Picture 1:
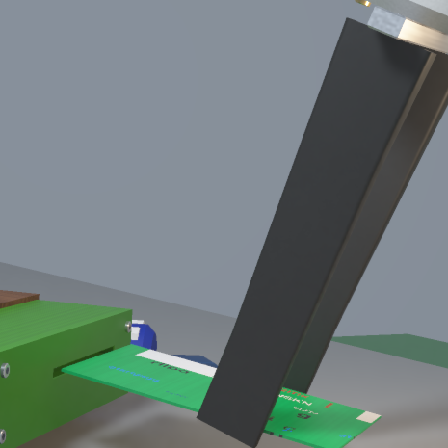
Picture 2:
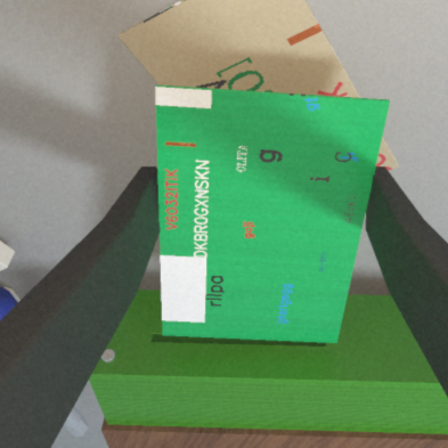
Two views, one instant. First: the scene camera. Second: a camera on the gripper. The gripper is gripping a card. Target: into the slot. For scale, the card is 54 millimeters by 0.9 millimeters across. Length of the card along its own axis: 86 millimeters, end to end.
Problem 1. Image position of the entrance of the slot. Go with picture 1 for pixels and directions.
(85, 361)

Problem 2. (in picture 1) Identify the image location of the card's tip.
(97, 356)

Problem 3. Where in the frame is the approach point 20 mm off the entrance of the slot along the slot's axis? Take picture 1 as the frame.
(144, 368)

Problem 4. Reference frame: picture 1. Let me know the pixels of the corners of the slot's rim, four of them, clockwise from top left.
(53, 369), (114, 346), (113, 354), (53, 378)

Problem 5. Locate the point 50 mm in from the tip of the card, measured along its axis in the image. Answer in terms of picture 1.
(244, 400)

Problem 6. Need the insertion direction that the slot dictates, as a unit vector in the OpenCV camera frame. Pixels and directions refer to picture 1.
[-0.93, -0.04, 0.35]

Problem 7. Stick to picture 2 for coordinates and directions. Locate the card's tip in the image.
(250, 338)

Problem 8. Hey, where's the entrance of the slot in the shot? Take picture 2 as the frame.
(238, 339)

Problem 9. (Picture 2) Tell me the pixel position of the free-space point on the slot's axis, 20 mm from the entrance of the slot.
(236, 304)

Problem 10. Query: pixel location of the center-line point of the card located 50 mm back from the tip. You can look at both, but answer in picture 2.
(262, 213)

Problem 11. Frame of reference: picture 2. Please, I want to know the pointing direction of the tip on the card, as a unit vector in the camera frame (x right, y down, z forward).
[-0.07, 0.87, 0.49]

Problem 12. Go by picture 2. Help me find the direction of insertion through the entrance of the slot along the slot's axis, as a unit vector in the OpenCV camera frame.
[0.00, 0.79, 0.61]

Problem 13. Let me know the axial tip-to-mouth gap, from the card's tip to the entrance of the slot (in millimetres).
5.5 mm

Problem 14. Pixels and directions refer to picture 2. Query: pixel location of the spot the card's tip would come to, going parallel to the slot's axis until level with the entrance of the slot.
(250, 347)

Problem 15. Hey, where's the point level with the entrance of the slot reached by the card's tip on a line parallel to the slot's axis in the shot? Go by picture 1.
(81, 354)

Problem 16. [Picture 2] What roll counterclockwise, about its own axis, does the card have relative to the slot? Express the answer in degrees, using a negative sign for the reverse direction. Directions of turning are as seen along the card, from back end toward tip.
1

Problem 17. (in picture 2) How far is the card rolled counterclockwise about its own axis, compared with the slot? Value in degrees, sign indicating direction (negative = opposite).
1

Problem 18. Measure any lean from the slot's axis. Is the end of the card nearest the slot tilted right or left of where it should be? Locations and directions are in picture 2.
left

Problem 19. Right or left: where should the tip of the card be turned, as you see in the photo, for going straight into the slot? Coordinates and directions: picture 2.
right

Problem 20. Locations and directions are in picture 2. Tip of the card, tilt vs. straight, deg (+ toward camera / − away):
8°

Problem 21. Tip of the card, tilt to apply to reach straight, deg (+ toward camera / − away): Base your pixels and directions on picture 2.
-8°

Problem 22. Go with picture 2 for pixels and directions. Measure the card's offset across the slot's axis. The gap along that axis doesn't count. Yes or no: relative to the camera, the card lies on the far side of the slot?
No

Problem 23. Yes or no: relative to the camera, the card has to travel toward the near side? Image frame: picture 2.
No

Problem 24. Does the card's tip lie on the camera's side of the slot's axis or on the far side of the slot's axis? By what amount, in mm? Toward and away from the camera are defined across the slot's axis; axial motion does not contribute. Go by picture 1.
Camera's side, 4.4 mm

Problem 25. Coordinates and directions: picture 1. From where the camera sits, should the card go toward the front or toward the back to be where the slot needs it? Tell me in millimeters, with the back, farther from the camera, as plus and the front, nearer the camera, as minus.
+4.4 mm
